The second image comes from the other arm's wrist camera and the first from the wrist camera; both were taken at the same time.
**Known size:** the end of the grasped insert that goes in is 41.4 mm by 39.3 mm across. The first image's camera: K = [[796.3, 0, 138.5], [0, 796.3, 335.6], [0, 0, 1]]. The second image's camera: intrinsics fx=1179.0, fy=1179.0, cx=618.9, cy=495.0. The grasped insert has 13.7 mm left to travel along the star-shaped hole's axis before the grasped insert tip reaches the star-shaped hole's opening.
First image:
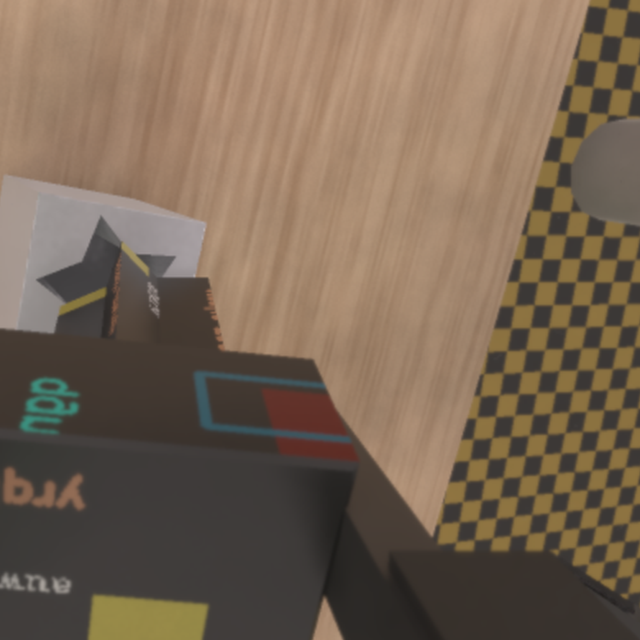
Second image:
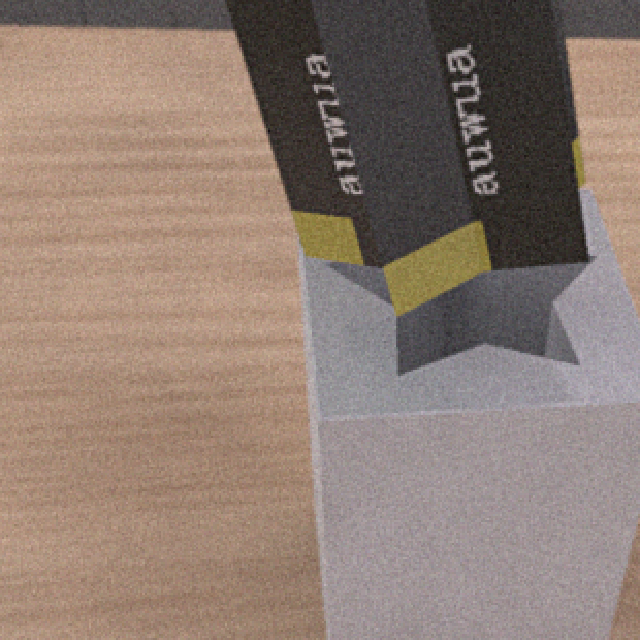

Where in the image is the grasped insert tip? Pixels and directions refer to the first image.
(138, 314)

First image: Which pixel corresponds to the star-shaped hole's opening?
(110, 290)

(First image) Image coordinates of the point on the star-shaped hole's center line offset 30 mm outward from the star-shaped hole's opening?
(139, 313)

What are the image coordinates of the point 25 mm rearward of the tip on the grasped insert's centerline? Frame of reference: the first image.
(138, 353)

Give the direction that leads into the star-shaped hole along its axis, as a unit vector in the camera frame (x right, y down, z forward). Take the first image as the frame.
[-0.28, -0.25, 0.93]

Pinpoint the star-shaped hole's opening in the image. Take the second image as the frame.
(471, 288)

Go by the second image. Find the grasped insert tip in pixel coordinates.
(460, 236)

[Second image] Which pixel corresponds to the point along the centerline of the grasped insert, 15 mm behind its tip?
(437, 129)

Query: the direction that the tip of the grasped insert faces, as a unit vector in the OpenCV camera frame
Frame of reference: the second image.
[0.12, 0.78, 0.61]

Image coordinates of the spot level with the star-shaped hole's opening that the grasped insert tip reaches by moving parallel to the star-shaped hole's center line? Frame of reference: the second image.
(456, 313)

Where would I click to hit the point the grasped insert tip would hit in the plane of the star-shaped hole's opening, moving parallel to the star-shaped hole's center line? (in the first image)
(125, 303)

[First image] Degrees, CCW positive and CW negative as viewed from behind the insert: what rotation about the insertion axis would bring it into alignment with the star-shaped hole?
-7°

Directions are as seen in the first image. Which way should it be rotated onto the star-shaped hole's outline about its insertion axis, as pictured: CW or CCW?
CW

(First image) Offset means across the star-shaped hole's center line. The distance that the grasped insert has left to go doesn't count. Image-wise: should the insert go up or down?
Up

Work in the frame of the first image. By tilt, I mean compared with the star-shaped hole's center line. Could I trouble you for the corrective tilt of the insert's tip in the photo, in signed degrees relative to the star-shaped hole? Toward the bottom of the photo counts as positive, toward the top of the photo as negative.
+9°

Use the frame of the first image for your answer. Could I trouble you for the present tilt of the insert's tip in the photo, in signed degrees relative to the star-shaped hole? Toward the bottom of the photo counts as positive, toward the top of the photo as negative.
-9°

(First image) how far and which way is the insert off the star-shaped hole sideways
5 mm right

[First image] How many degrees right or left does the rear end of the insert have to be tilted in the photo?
16° right.

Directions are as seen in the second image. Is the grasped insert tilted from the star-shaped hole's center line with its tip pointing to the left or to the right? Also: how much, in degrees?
15 deg right

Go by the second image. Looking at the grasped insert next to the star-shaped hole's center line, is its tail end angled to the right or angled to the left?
left
